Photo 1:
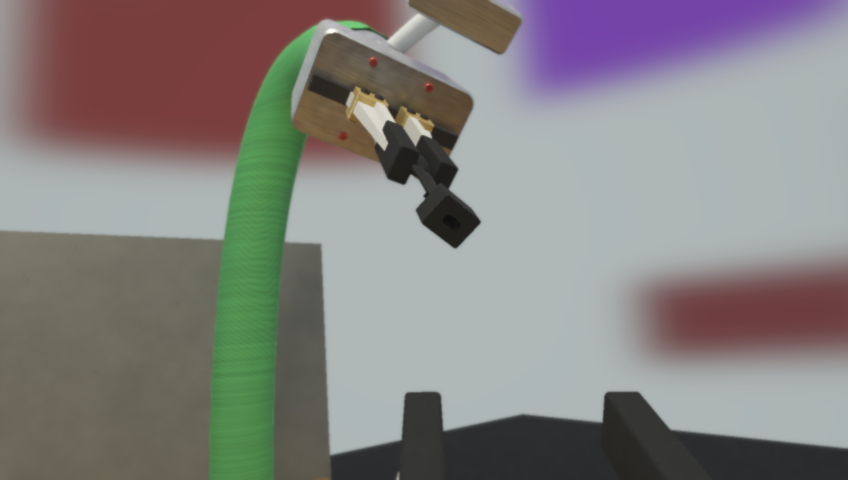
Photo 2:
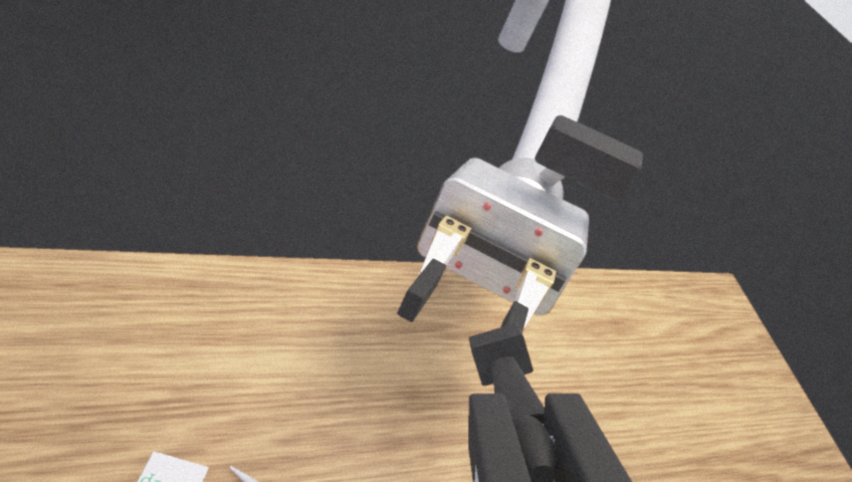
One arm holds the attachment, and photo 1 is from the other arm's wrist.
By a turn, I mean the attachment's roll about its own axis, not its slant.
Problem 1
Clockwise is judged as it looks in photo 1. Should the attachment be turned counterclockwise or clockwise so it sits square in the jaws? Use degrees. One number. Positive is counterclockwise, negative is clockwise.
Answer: 17.1
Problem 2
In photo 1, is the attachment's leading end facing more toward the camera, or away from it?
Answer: toward
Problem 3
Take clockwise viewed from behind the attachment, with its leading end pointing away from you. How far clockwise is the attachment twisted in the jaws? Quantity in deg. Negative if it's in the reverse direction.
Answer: -17.1
